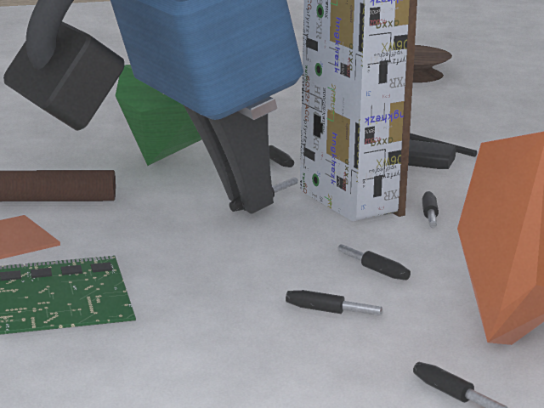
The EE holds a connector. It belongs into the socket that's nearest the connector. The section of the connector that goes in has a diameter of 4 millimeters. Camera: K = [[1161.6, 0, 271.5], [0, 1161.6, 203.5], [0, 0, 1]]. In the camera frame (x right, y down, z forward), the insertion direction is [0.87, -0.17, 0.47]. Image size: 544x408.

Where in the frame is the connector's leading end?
[296, 180]
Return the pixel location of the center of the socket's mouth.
[315, 180]
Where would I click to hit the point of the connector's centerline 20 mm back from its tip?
[267, 192]
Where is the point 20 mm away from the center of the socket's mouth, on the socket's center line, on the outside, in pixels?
[284, 185]
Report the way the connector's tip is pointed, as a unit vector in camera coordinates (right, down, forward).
[0.79, -0.34, 0.51]
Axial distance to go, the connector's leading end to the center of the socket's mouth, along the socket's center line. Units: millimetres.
10.6 mm
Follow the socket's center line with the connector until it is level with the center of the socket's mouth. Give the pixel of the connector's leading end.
[312, 177]
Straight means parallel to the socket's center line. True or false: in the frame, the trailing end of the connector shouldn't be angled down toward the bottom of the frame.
True
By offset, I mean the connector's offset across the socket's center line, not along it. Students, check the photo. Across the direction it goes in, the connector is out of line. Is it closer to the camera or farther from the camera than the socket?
Farther
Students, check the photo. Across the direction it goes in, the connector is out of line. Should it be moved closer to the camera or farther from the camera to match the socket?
Closer
